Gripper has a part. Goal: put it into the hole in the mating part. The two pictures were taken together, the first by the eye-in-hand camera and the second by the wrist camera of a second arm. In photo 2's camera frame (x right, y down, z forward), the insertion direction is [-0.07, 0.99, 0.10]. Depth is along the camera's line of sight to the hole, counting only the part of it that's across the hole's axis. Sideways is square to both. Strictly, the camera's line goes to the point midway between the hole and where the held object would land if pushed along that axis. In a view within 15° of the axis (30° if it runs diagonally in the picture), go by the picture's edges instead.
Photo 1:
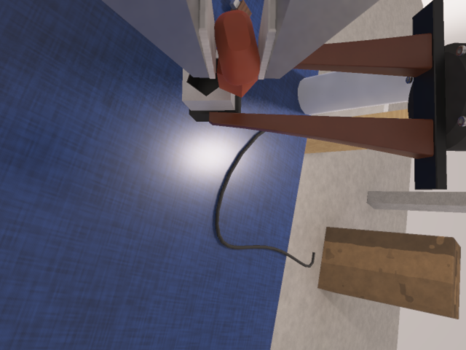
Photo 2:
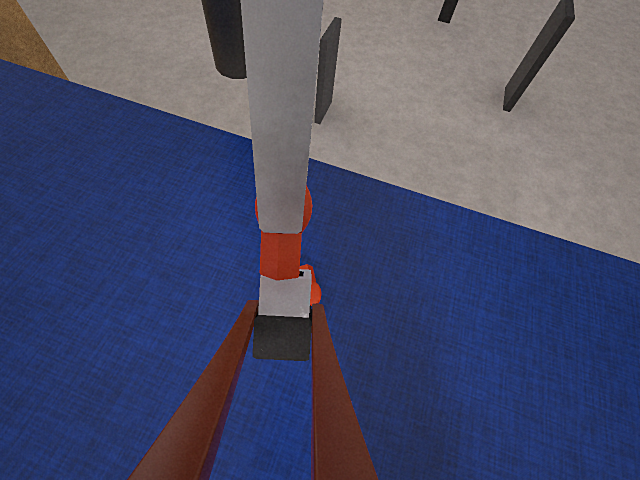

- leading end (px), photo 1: (237, 78)
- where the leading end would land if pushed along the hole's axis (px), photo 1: (237, 80)
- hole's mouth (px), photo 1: (206, 75)
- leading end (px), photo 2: (280, 274)
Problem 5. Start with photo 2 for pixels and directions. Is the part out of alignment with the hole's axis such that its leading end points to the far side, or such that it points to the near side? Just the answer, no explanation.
far side
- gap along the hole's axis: 2.0 mm
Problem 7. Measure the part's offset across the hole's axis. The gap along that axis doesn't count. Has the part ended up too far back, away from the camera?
No
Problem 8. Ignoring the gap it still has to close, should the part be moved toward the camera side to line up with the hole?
No
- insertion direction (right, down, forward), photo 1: [0.11, 0.06, 0.99]
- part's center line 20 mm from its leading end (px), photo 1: (237, 60)
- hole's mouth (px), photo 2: (287, 272)
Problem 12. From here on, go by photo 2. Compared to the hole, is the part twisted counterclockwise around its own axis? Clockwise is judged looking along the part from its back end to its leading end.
yes
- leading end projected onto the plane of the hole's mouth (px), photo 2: (280, 279)
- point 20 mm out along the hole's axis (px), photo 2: (290, 232)
